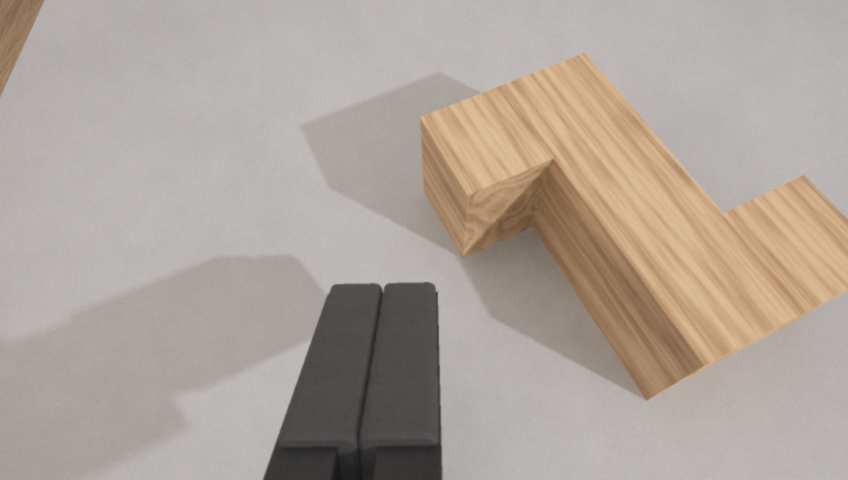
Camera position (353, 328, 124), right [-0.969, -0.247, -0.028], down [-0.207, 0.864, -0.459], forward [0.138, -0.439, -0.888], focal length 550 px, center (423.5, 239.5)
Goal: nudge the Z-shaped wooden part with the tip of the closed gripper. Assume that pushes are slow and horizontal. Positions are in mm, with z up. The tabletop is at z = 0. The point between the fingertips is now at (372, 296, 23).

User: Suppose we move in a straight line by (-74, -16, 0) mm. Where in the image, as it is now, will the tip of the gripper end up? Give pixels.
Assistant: (788, 328)

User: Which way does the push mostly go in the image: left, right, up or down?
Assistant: right

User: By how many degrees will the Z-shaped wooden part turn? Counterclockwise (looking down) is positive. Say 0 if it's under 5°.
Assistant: 30
